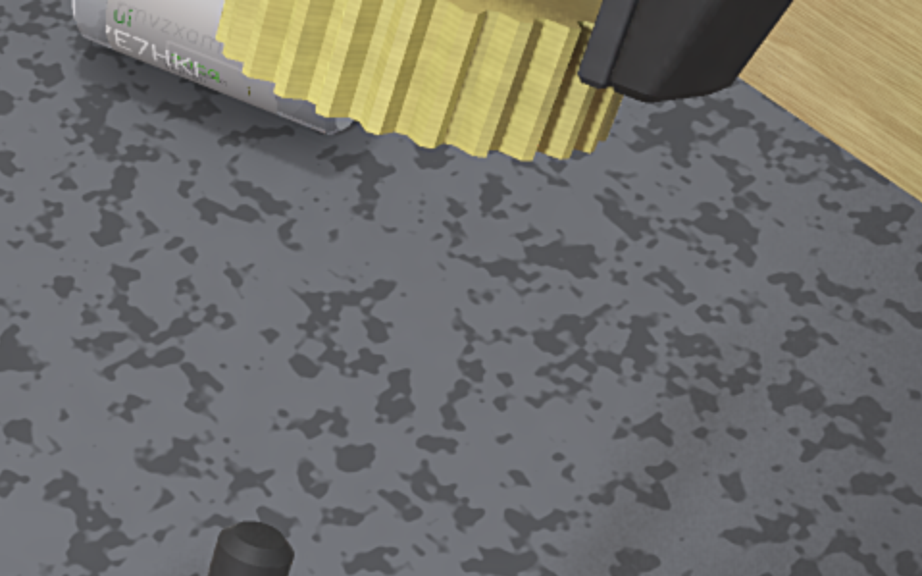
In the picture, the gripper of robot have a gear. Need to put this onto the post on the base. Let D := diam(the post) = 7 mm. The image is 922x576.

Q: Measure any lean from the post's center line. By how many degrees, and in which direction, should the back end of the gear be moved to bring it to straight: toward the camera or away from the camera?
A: 2°, away from the camera
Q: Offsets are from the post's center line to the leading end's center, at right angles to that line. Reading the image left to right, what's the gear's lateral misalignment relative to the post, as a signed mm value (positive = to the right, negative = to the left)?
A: +1 mm
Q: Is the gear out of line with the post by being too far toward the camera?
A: No
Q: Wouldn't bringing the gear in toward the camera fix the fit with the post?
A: Yes
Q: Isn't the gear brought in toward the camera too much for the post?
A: No
